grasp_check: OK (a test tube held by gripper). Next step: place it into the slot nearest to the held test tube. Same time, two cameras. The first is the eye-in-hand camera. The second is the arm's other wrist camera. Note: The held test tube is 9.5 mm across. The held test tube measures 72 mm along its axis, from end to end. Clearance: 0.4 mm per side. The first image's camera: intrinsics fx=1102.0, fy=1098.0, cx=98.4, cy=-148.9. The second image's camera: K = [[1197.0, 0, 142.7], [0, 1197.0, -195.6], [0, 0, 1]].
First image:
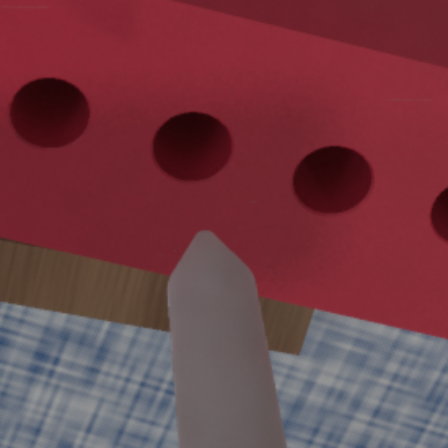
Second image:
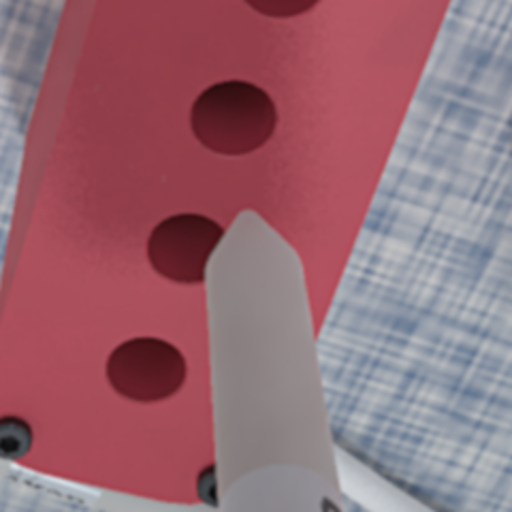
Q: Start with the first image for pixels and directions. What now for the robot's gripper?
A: It's lined up and straight, so slide it straight in.
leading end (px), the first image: (205, 238)
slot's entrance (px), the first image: (192, 148)
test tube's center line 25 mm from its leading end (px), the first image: (227, 411)
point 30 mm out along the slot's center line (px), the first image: (213, 307)
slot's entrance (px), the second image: (233, 119)
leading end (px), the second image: (247, 219)
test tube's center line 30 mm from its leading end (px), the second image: (274, 452)
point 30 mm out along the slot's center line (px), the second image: (253, 291)
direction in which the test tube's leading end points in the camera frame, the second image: [0.01, -0.29, 0.96]
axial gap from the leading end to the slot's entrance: 19.1 mm
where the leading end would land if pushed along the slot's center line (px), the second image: (235, 119)
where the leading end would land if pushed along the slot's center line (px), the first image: (192, 146)
